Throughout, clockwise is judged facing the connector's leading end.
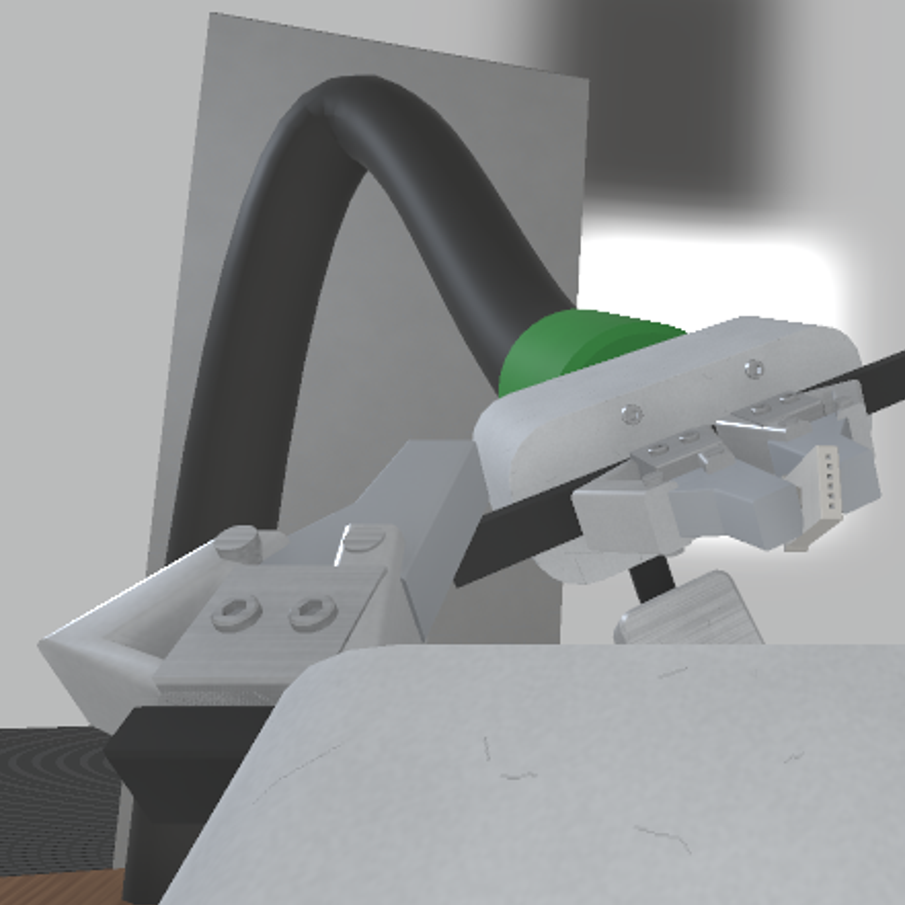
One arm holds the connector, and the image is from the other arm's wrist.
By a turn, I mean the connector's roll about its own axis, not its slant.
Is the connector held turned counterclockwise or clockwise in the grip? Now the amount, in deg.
25.5 degrees clockwise
